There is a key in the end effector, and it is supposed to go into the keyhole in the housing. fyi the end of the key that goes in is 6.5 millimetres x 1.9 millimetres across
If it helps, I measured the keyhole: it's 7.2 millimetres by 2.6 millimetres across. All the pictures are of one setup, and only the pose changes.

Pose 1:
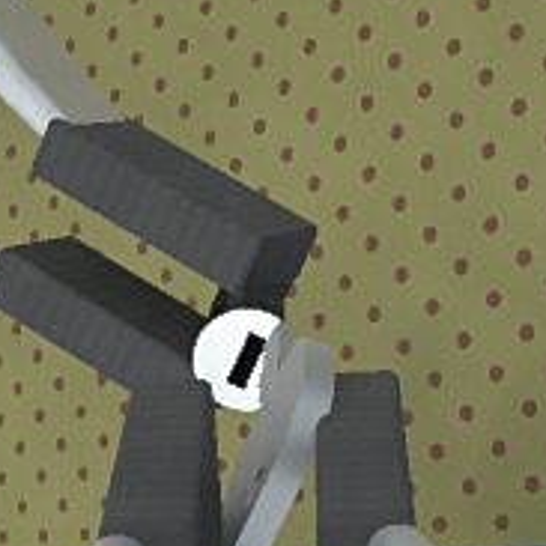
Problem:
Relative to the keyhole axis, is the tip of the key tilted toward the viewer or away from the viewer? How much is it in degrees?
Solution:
0 deg

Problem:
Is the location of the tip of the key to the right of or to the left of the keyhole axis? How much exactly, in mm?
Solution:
Right, 3 mm

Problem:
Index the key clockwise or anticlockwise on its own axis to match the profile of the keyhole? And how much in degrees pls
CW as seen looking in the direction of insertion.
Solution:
0 deg
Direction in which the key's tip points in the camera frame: [0.06, -0.42, 0.90]

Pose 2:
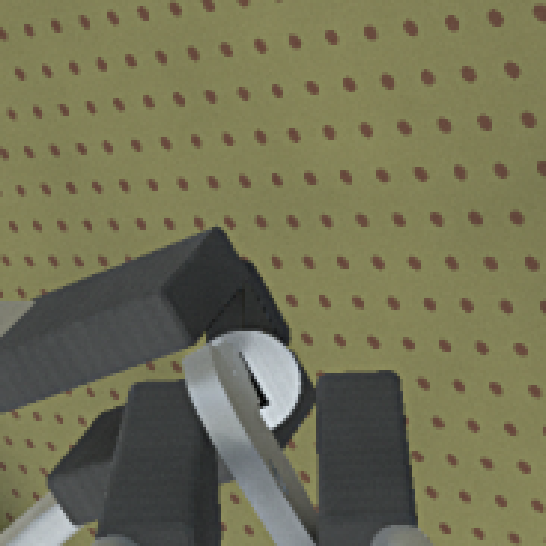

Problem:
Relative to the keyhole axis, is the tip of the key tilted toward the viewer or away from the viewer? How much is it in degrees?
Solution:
Away, 3 deg

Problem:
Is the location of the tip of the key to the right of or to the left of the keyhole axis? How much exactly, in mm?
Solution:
Left, 1 mm

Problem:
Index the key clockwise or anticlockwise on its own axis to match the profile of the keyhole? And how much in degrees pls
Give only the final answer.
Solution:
Clockwise, 2 deg
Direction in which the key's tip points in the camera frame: [-0.05, -0.35, 0.93]
